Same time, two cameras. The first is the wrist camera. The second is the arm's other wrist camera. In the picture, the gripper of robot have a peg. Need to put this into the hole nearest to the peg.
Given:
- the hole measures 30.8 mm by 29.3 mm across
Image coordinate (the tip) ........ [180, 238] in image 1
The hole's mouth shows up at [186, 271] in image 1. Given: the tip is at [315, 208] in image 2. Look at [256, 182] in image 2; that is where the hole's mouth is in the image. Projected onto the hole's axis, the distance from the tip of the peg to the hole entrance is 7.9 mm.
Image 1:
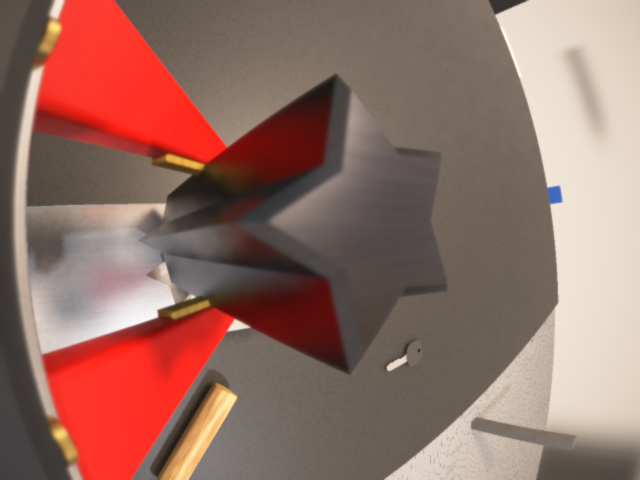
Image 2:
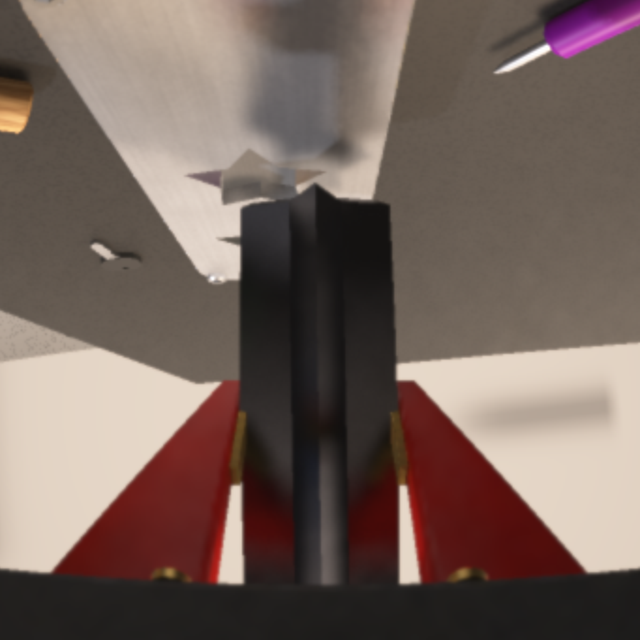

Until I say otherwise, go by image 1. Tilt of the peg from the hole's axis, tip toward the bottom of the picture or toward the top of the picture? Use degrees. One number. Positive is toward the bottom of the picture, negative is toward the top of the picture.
1.0
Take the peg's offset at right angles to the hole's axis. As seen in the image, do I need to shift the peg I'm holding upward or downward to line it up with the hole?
downward
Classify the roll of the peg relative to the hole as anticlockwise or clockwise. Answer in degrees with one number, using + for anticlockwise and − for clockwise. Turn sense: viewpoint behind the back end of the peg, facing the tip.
0.0
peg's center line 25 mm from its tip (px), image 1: [198, 236]
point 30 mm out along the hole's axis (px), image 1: [208, 281]
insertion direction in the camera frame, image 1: [-0.60, 0.00, 0.80]
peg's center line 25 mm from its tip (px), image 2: [317, 324]
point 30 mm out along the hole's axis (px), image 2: [253, 314]
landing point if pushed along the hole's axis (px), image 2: [315, 174]
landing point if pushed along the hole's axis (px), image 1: [176, 238]
